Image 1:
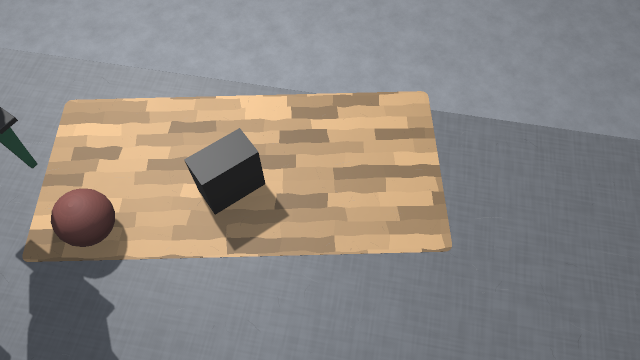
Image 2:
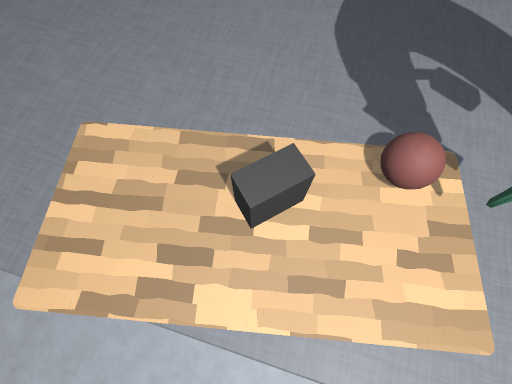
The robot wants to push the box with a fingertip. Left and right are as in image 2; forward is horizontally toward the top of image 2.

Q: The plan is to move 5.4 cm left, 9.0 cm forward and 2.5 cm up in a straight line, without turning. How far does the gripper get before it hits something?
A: All the way
